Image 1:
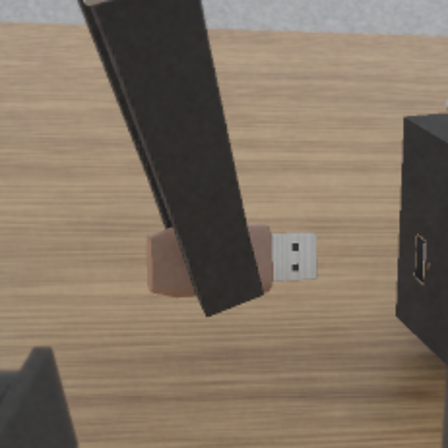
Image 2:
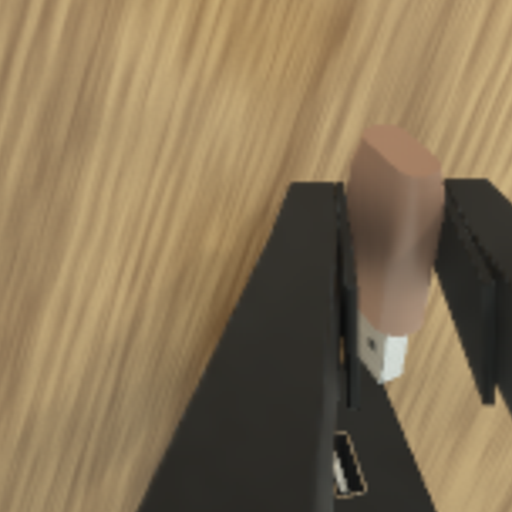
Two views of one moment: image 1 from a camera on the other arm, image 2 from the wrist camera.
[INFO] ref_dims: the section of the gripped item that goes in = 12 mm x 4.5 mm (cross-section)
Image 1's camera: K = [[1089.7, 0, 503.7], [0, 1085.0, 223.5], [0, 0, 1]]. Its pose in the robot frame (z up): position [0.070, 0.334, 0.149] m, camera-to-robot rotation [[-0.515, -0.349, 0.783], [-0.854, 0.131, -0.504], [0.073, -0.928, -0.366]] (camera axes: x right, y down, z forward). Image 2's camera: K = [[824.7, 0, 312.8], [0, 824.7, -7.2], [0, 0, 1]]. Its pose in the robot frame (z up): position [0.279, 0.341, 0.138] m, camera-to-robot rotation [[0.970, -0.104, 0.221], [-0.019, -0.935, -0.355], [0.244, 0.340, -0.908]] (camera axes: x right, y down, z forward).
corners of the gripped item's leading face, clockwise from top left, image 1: (311, 232), (316, 233), (317, 279), (311, 277)
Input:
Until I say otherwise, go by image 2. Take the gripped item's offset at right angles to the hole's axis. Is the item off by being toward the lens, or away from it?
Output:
Toward the lens, 2.7 mm.
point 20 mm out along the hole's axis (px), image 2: (341, 380)
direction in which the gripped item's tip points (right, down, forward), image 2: [-0.08, 0.91, 0.40]
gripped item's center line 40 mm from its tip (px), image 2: (400, 155)
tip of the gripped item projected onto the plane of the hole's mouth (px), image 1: (414, 240)
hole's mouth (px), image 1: (420, 259)
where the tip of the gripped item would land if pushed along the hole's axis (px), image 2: (369, 478)
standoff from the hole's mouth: 28.9 mm
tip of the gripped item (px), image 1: (314, 255)
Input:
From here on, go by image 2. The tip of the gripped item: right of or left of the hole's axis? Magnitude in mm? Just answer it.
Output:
right, 5.0 mm
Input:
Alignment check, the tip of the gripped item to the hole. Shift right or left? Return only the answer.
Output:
left
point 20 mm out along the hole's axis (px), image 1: (352, 270)
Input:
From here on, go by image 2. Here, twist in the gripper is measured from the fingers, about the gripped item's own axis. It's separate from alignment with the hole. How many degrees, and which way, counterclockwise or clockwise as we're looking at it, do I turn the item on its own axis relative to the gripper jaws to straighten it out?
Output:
30.6 degrees clockwise
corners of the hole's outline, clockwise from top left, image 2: (320, 439), (345, 433), (365, 490), (338, 497)
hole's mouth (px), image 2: (342, 464)
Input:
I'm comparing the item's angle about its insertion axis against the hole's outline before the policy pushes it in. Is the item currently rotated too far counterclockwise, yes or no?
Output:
Yes.
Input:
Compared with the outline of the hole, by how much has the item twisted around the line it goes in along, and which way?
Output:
Anticlockwise, 17.2°.
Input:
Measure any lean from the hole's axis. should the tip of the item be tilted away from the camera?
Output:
no
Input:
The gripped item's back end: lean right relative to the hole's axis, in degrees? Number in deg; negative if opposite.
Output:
+6.1
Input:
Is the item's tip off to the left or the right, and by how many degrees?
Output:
The left, 6.1°
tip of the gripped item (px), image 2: (370, 353)
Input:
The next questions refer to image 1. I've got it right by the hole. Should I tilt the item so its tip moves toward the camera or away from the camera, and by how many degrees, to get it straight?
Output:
Tip away from the camera, 2.8°
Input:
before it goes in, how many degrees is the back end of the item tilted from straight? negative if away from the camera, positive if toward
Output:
-2.8°
